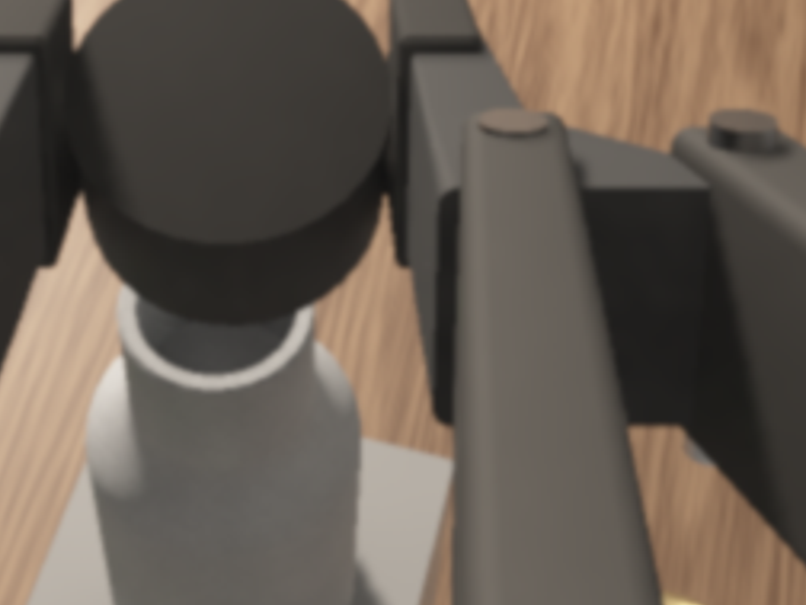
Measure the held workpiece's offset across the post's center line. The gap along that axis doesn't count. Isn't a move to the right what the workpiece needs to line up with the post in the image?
No

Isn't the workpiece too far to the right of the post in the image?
Yes

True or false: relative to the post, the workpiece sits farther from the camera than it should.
False

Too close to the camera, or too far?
Too close.

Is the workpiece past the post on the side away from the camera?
No

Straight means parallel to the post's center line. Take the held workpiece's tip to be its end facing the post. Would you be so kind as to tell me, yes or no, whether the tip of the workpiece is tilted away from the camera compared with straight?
Yes

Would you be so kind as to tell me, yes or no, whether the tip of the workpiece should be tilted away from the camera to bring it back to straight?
No
